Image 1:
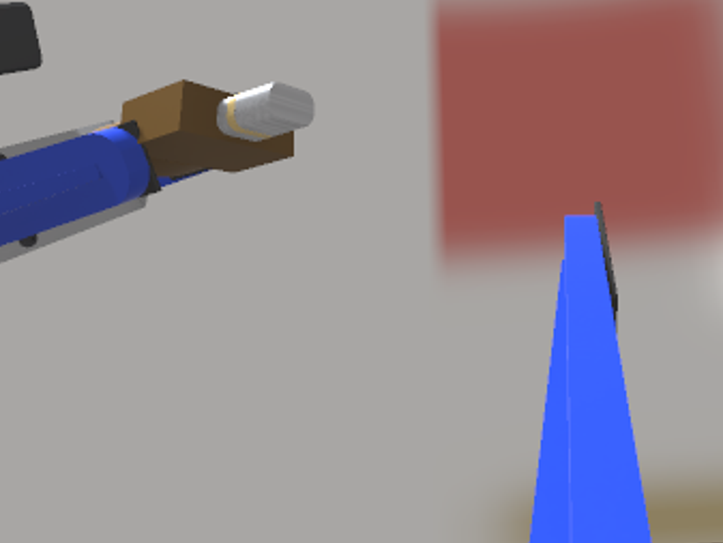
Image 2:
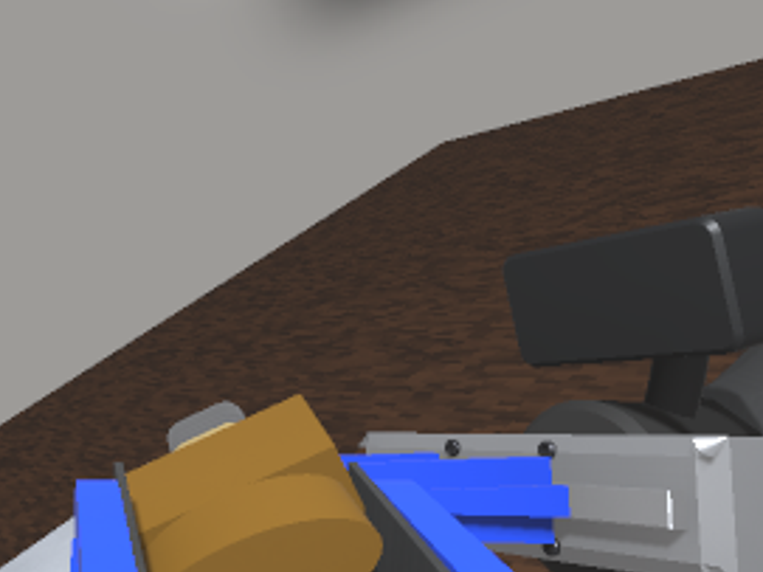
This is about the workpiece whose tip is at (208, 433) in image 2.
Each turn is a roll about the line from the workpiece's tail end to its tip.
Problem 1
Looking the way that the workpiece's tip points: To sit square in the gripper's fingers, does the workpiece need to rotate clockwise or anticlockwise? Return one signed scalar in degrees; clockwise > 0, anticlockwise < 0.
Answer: +27.4
